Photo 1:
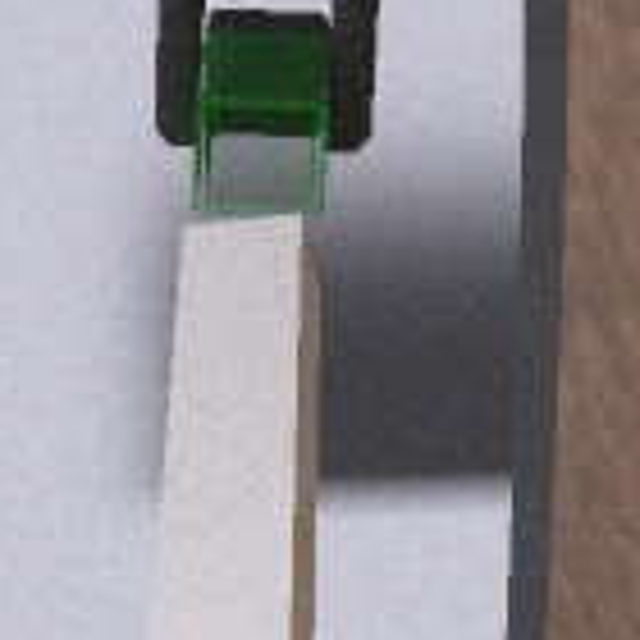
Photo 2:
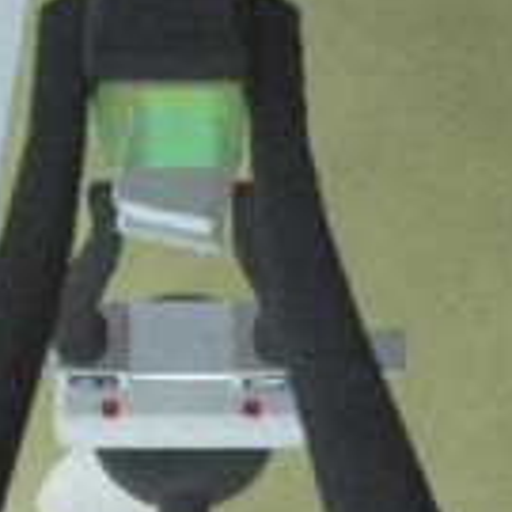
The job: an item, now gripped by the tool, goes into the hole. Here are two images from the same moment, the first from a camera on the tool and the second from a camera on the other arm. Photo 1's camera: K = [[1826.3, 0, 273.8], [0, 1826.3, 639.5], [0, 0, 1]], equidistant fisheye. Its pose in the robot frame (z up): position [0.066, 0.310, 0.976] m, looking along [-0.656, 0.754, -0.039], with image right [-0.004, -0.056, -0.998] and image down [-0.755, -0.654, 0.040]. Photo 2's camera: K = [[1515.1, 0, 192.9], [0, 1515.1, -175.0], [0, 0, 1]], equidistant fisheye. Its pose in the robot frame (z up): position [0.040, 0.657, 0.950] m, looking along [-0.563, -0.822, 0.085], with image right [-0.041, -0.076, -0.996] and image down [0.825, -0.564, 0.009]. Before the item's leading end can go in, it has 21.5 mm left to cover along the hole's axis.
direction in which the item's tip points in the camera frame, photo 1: [0.03, -0.85, 0.52]
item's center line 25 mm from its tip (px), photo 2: [174, 173]
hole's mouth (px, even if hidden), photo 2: [170, 102]
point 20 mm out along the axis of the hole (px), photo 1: [255, 238]
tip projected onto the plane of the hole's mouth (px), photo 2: [169, 89]
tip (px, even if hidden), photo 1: [253, 257]

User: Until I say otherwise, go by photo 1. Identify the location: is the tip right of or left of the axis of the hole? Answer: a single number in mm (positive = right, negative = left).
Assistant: -0.2

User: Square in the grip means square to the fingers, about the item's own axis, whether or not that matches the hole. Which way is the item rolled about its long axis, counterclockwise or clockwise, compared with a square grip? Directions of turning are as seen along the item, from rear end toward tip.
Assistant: counterclockwise
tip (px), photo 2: [171, 161]
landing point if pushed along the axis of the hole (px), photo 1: [258, 169]

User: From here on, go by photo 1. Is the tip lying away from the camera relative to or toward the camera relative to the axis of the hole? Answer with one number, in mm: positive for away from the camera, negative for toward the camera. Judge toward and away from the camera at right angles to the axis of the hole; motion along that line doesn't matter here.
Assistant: 1.5

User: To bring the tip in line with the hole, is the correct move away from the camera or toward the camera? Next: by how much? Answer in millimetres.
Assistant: toward, 1.5 mm

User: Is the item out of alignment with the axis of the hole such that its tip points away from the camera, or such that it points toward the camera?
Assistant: toward

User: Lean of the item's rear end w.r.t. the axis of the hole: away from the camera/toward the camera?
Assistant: away
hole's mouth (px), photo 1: [260, 157]

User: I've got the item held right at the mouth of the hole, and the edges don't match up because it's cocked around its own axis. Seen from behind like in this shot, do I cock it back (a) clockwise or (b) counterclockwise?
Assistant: a

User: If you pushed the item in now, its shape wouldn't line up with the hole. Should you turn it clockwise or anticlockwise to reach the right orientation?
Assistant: Turn it clockwise.

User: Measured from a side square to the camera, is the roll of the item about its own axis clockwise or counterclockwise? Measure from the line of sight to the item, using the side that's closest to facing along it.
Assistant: counterclockwise
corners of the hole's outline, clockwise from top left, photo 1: [206, 106], [318, 110], [313, 208], [204, 204]

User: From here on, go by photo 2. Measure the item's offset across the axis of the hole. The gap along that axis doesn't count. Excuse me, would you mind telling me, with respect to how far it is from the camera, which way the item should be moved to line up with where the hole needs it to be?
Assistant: Nearer the camera

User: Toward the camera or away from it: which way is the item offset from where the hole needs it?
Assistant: Away
